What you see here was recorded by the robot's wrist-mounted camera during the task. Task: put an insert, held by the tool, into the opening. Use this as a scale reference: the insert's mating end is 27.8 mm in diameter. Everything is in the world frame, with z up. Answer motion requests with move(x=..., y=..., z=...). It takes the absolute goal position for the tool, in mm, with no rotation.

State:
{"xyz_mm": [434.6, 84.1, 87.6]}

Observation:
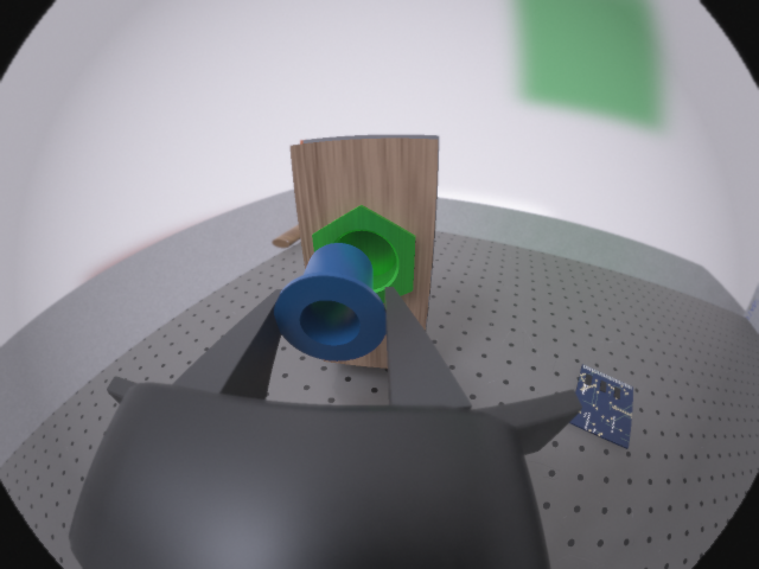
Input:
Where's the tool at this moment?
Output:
[434.6, 84.1, 87.6]
